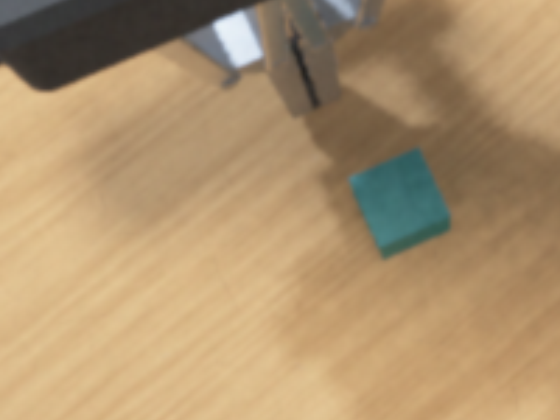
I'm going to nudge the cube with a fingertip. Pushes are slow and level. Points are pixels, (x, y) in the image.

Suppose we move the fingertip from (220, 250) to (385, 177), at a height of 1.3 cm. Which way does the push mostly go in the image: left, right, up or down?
right

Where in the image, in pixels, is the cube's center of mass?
(400, 204)

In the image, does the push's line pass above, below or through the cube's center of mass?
Above it

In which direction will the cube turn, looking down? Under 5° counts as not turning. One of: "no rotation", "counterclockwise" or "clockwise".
clockwise
